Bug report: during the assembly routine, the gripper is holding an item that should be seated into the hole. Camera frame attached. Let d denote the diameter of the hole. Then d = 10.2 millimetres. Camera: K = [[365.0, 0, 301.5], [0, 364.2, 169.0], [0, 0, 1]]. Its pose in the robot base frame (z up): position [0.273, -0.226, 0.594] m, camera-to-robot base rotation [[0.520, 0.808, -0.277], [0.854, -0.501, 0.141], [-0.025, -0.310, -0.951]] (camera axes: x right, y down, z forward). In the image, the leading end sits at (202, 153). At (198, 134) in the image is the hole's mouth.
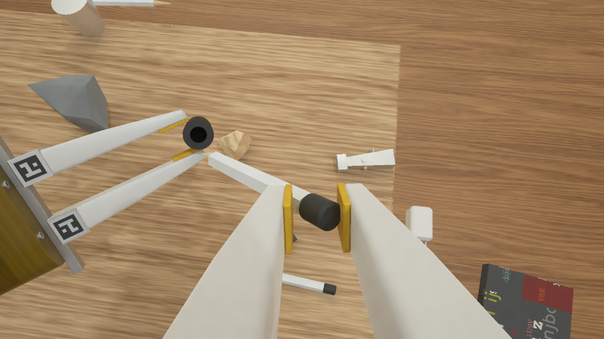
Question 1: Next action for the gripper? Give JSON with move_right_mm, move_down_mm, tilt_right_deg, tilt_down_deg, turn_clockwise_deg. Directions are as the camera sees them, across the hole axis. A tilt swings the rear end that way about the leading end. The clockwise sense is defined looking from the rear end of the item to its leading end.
{"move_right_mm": -2.0, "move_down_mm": -10.4, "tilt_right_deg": -17, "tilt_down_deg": -2, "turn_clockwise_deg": 0}
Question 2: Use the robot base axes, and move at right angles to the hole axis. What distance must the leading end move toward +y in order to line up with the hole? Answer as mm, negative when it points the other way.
3.1
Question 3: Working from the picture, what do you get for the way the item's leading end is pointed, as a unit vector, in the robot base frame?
[-0.66, -0.25, -0.71]
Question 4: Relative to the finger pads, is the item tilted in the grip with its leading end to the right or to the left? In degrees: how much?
Left, 32.5°
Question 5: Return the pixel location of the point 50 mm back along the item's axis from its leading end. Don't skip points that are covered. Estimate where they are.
(235, 169)
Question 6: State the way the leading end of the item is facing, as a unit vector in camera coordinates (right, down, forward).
[-0.54, -0.19, 0.82]
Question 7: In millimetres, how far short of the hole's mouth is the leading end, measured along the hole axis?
Hard to tell from nearly end-on: roughly 0 to 15 mm. A look from the side would help.
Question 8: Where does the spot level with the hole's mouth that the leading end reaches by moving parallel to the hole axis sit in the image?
(202, 151)
